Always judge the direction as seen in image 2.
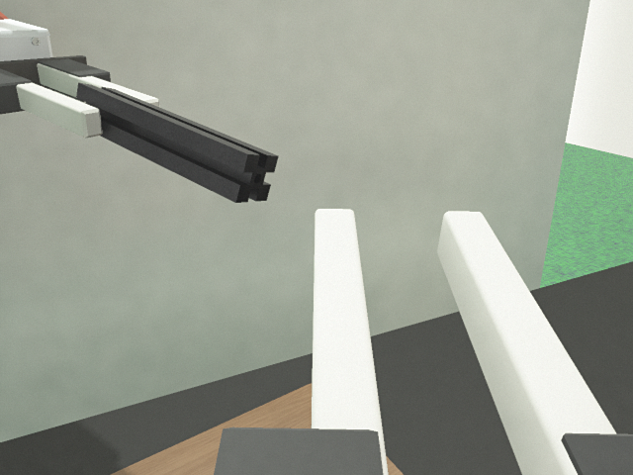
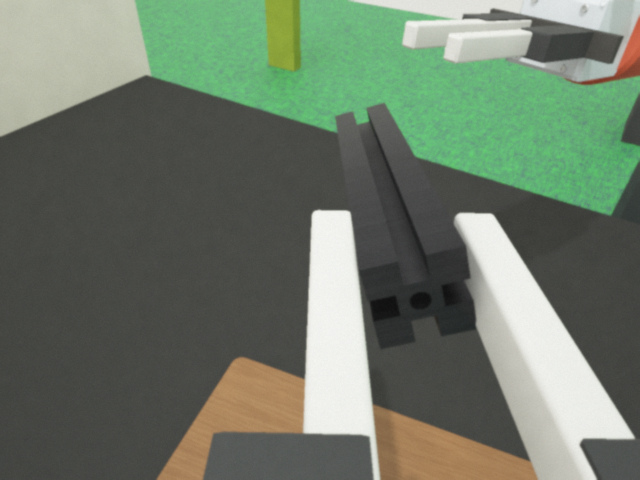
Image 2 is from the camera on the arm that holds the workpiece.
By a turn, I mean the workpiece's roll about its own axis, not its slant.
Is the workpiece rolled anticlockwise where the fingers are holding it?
yes
